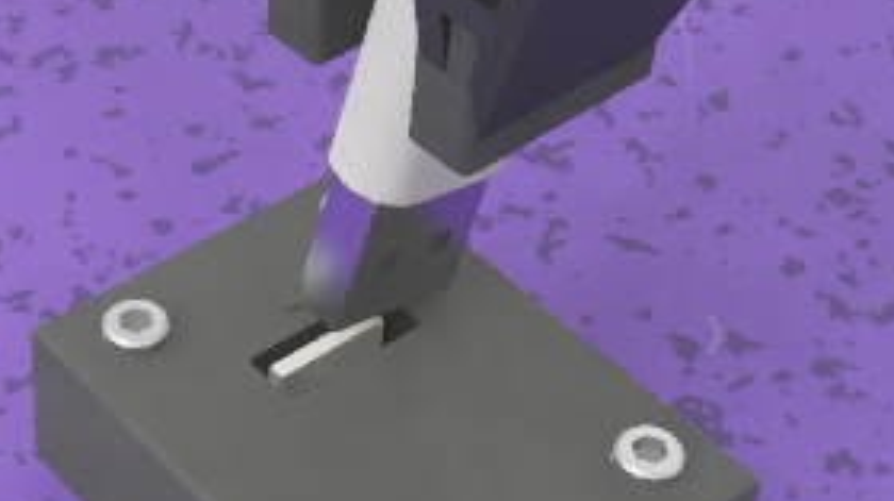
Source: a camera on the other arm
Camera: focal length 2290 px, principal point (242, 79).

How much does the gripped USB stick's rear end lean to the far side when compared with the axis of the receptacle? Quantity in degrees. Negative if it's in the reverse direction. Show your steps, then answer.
If it were straight, the gripped USB stick would be seen about 46° from end-on
It's seen about 53° from end-on
Its rear end leans 53 - 46 = 7° to the far side, so its lower end points to the near side
Answer: 7
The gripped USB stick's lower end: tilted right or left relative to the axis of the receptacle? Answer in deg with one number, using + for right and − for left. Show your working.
Lower end at (373, 293)
10 mm back along its center line: (409, 185)
If it were straight, that would be at (381, 189)
The difference has a component of 27.4 px right
At about 14.35 px/mm, that's 27.4 / 14.35 = 1.9 mm
Its rear end leans asin(1.9 / 10) = 11° that way, so its lower end points left
Answer: -11
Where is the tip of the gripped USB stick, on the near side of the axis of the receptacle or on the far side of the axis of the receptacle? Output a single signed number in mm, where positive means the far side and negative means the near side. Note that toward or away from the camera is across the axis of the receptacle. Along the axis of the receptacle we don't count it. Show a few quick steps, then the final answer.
Lower end at (373, 293), receptacle at (335, 342)
Gap along the axis ≈ 2.4 mm
Pushed straight in, it lands at (371, 316)
Its miss has a component of 28.4 px to the far side
Scale that way ≈ 9.79 px/mm
Offset = 28.4 / 9.79 = 2.9 mm
Answer: 2.9
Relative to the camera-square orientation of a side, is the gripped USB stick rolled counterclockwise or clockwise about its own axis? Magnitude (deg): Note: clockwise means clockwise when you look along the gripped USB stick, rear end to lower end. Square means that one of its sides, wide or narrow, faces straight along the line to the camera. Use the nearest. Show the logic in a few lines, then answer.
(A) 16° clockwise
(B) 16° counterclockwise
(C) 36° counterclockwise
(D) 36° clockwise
Across its lower end, its midline runs from (353, 274) to (394, 311)
Square to the camera, that would run from (344, 283) to (403, 303)
So it's rolled about 36° clockwise
Answer: D
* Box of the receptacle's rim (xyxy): [247, 287, 422, 400]
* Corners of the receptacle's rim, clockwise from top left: (247, 360), (378, 287), (422, 324), (291, 400)
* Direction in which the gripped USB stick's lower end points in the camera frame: [-0.22, 0.81, 0.55]
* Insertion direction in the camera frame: [-0.02, 0.78, 0.63]
